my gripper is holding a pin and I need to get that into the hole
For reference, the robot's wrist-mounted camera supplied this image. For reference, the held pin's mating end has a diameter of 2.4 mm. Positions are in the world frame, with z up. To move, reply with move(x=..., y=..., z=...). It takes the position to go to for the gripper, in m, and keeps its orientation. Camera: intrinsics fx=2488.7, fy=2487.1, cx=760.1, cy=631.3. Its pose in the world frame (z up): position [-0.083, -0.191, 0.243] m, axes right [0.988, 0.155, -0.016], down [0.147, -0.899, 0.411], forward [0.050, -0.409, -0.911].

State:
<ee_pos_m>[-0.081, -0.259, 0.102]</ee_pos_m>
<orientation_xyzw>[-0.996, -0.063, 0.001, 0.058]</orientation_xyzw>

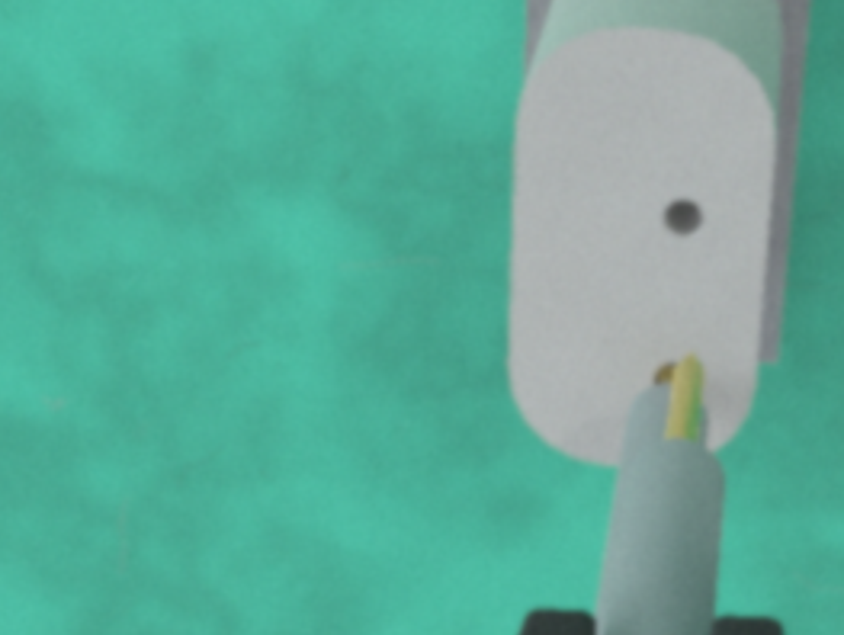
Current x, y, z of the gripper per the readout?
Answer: [-0.081, -0.259, 0.102]
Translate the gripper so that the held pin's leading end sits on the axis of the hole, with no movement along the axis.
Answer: move(x=-0.083, y=-0.256, z=0.102)
